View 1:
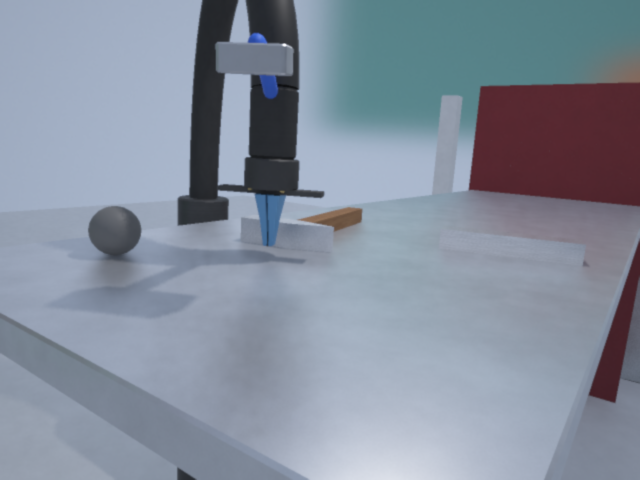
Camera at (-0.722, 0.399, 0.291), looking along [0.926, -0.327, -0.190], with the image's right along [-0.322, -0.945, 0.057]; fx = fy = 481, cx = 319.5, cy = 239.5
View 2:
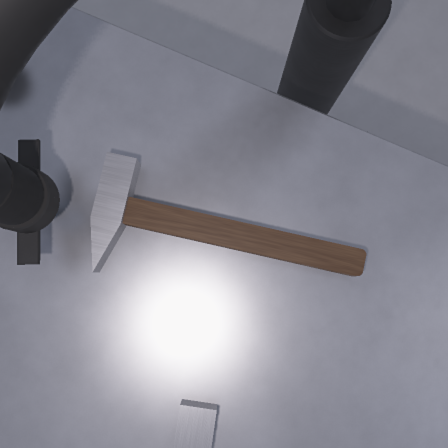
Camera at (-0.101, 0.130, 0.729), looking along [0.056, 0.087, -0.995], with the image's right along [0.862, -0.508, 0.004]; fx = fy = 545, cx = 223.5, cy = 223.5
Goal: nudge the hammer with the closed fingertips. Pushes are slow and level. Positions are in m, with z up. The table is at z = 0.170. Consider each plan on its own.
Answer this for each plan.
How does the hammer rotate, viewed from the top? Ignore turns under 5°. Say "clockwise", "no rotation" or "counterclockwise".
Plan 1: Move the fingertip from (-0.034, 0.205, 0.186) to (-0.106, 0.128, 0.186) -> clockwise
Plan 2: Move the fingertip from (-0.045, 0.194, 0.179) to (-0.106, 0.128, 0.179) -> clockwise
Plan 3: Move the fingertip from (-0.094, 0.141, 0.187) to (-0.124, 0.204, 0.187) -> counterclockwise
